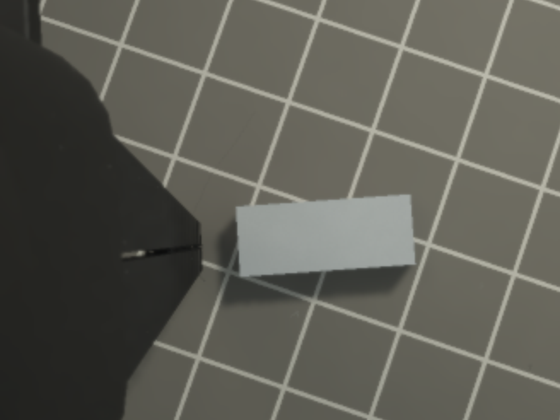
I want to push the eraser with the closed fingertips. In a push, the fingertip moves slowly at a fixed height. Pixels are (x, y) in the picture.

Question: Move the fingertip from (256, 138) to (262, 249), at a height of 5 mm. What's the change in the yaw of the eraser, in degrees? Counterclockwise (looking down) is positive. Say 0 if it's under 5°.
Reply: 35
